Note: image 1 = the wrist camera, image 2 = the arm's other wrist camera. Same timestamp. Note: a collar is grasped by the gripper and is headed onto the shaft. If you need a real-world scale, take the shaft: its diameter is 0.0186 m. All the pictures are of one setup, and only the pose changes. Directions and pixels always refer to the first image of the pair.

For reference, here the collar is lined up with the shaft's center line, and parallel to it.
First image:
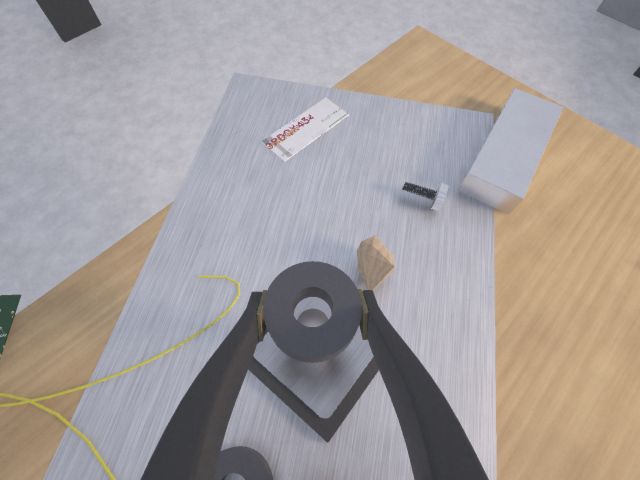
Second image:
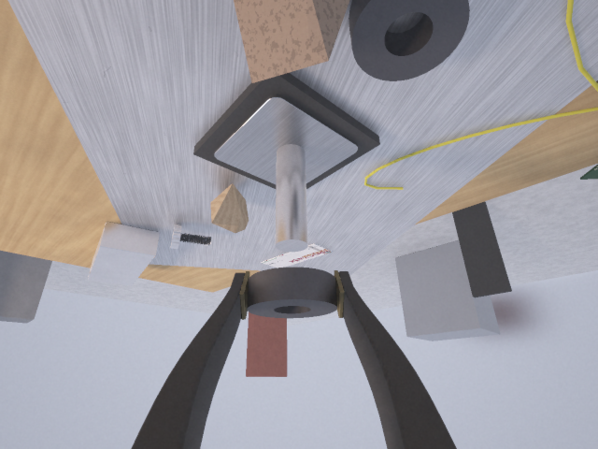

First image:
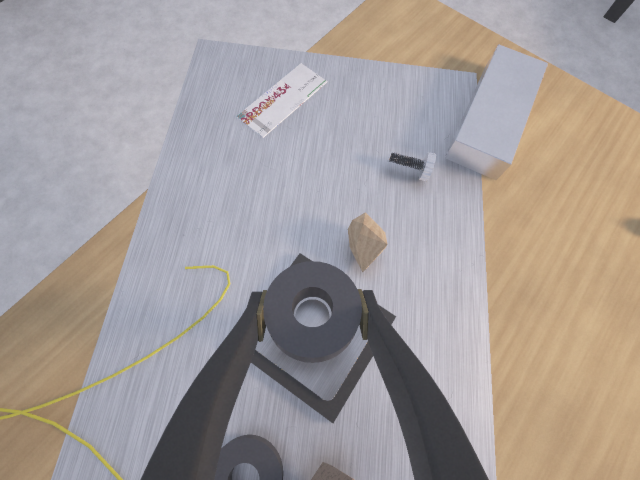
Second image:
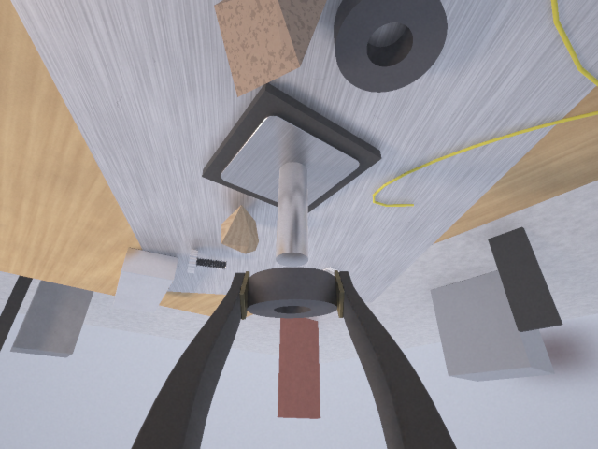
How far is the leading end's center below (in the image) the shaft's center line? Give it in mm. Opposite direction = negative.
1.7

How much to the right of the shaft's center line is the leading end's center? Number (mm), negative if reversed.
-0.2

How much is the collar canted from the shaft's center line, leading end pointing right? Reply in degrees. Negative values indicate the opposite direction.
1.4

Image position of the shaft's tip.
[312, 316]

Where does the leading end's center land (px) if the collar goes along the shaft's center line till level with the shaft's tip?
[312, 319]

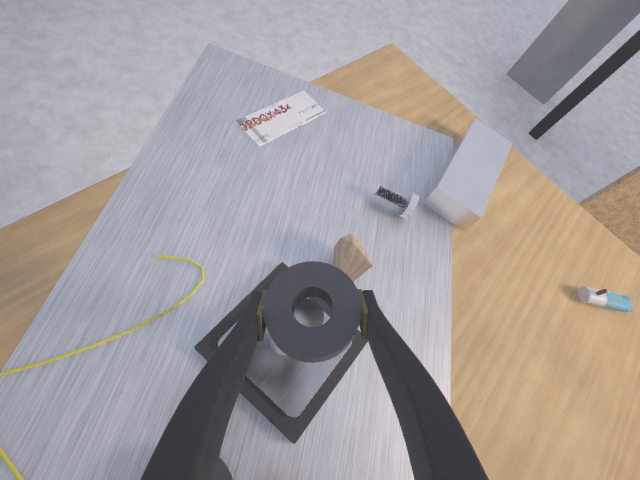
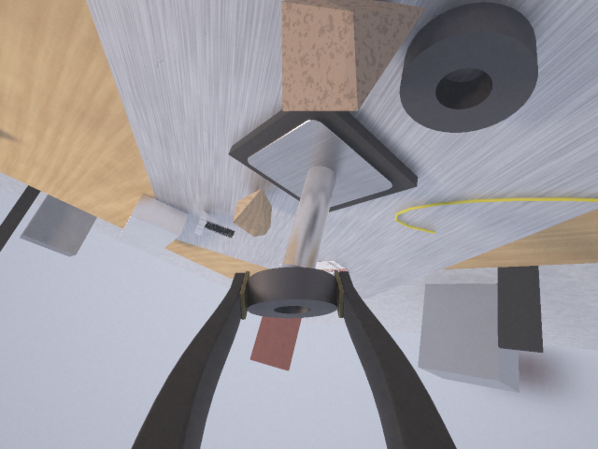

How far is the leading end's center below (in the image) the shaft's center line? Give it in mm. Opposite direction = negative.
1.8

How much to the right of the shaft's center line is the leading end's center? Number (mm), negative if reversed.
1.3

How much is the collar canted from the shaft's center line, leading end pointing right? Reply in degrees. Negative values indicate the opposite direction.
15.1

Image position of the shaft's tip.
[307, 315]

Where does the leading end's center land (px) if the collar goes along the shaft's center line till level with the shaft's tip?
[309, 318]

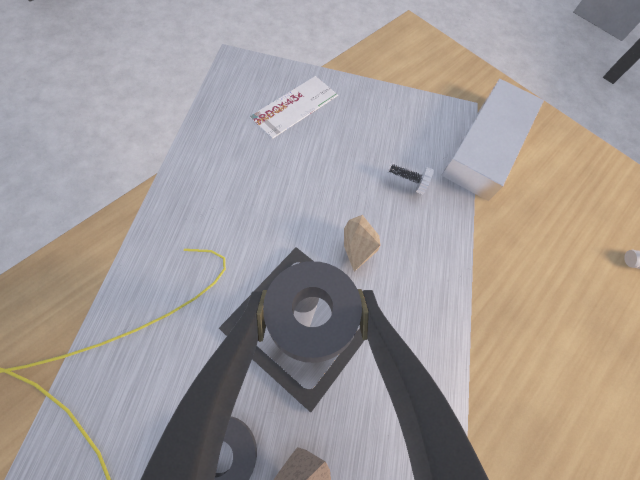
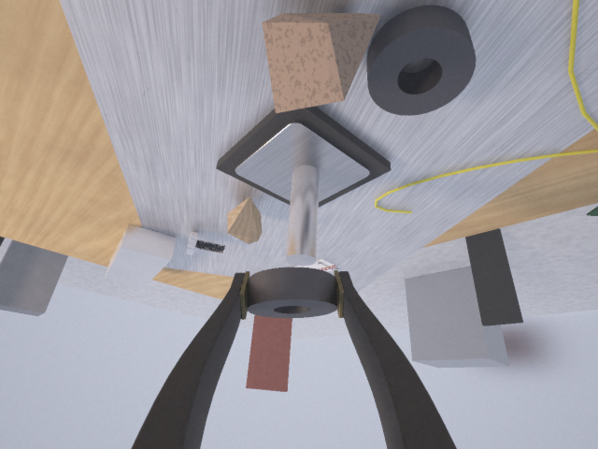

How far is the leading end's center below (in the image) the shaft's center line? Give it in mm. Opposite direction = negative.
14.8

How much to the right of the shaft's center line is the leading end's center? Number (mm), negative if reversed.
4.3

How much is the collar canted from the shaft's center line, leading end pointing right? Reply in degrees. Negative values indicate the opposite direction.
4.5

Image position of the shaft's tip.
[303, 296]

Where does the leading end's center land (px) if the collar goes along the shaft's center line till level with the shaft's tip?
[310, 322]

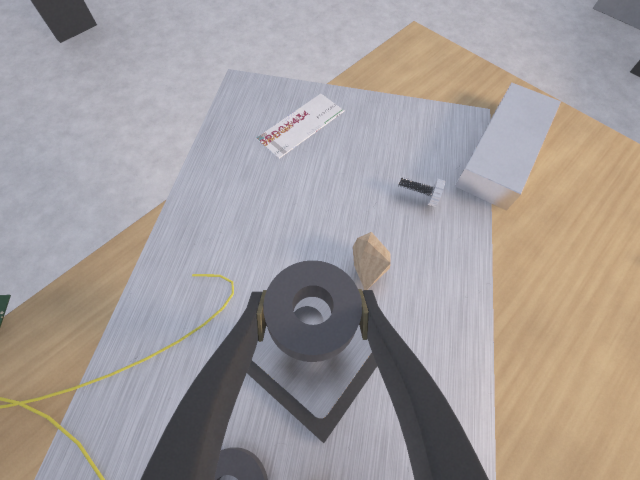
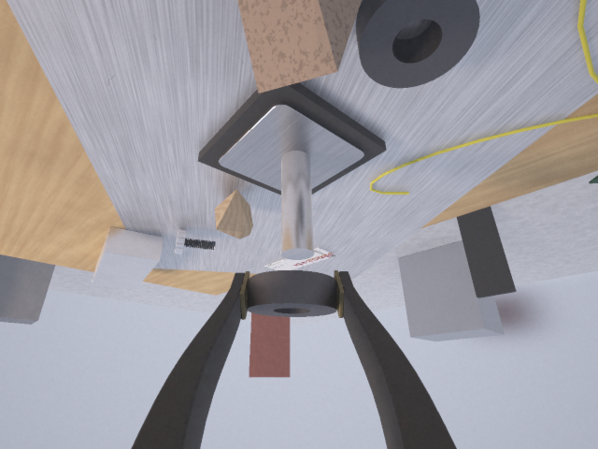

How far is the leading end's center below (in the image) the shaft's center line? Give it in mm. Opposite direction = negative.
-0.1

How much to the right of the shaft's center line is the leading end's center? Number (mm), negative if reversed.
3.1

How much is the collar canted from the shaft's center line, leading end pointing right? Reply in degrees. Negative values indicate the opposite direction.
-1.4

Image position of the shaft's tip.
[306, 322]

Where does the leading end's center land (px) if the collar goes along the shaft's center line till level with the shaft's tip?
[312, 322]
